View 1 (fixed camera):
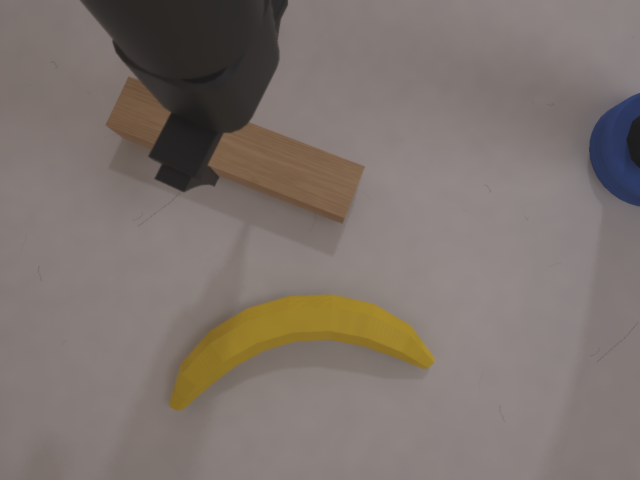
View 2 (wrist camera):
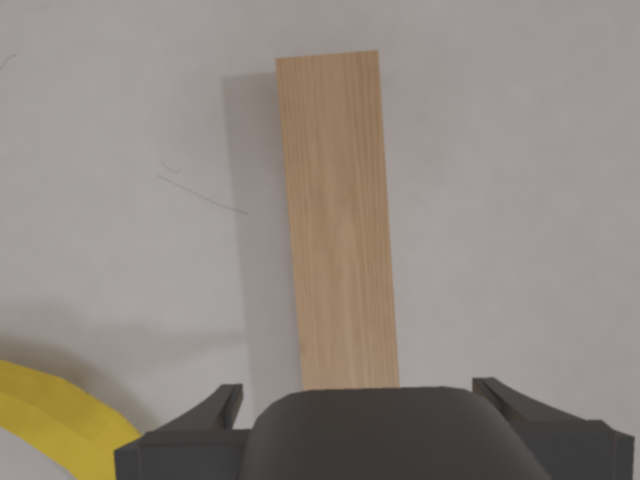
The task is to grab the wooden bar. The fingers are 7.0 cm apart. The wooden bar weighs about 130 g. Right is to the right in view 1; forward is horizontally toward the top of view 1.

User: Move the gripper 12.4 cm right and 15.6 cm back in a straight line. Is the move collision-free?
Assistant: Yes.
